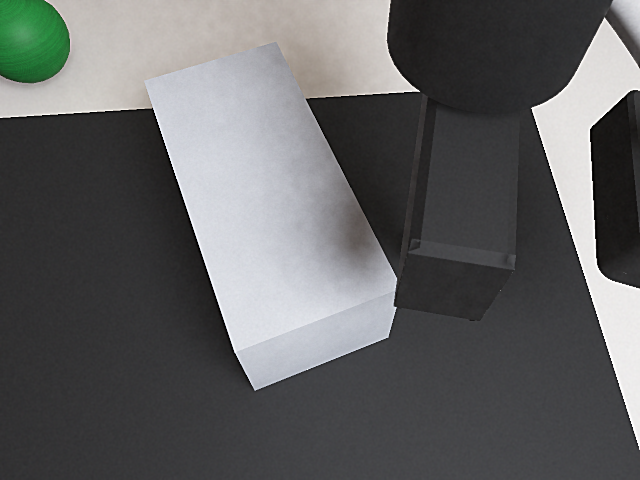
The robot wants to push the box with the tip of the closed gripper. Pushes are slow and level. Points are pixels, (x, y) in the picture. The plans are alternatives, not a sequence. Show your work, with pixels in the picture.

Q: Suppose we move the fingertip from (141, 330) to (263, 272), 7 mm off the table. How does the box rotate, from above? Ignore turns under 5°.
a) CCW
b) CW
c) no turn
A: Center of mass: (265, 208)
Looking along the push, its line passes 20 mm right of the center of mass.
Pushing on the right turns it counterclockwise.
Answer: a

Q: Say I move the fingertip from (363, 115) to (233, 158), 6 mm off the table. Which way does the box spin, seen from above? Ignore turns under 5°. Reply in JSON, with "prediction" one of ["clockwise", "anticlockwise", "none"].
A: Center of mass: (265, 208)
Looking along the push, its line passes 55 mm right of the center of mass.
Pushing on the right turns it counterclockwise.
Answer: {"prediction": "anticlockwise"}
